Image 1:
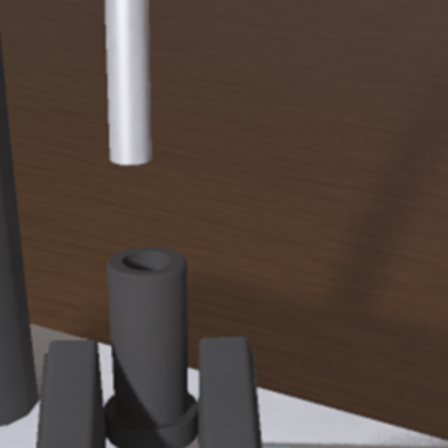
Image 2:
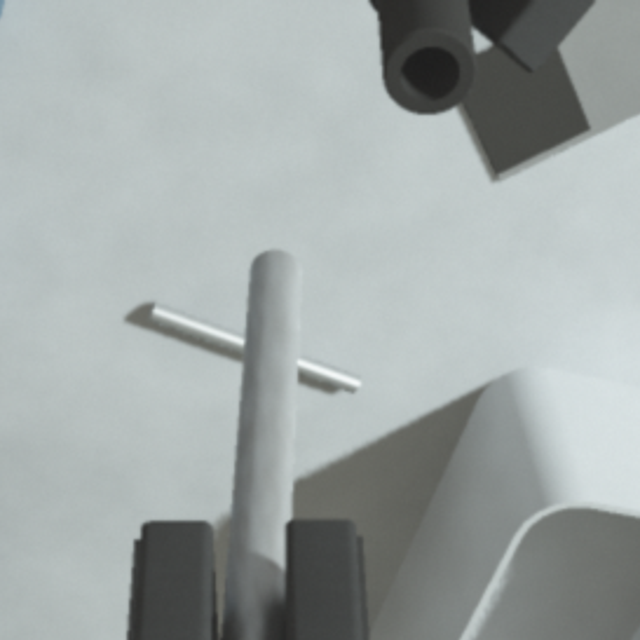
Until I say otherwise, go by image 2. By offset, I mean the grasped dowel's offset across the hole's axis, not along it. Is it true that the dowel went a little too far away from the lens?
Yes
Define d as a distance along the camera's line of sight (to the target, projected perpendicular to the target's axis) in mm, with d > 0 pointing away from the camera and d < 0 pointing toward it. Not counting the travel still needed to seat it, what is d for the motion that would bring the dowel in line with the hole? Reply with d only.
-23
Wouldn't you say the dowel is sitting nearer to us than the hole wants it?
No
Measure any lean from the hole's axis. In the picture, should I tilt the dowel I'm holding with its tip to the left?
Yes
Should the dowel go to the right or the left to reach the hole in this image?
The right
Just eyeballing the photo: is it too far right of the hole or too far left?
It's too far left.
